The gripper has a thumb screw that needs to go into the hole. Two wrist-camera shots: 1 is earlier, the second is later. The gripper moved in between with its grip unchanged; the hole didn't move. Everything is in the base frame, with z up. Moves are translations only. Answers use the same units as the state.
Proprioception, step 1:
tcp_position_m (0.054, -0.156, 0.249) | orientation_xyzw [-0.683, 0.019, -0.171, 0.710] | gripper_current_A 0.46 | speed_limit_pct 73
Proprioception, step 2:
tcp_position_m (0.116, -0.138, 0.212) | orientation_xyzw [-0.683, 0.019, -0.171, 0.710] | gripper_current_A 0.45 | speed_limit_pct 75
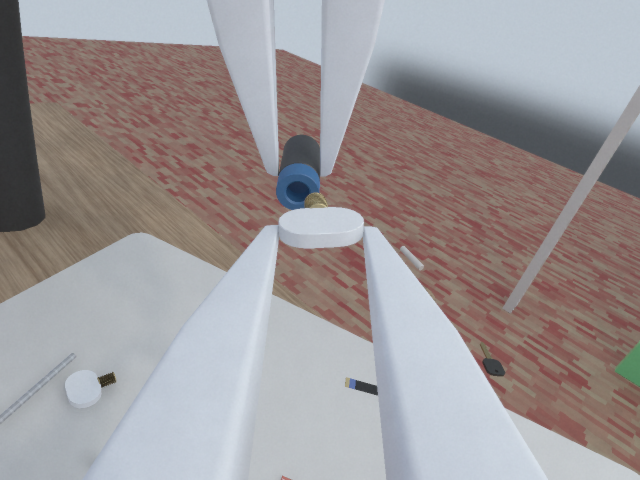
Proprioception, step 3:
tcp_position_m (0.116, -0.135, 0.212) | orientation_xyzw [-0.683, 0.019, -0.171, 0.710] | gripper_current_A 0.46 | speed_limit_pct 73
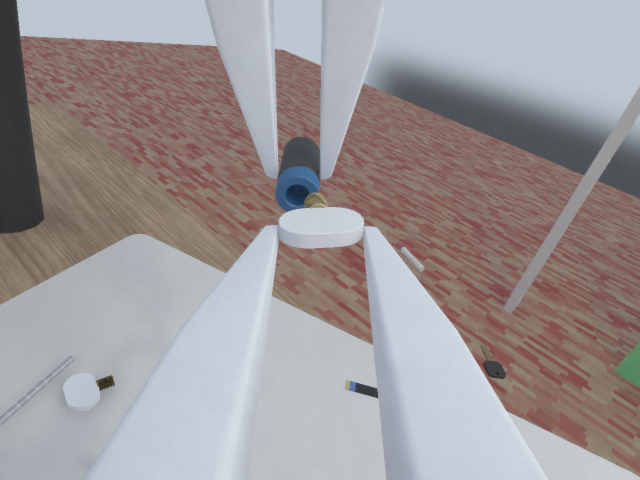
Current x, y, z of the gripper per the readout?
(0.116, -0.135, 0.212)
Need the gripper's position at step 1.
(0.054, -0.156, 0.249)
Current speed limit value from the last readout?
73%
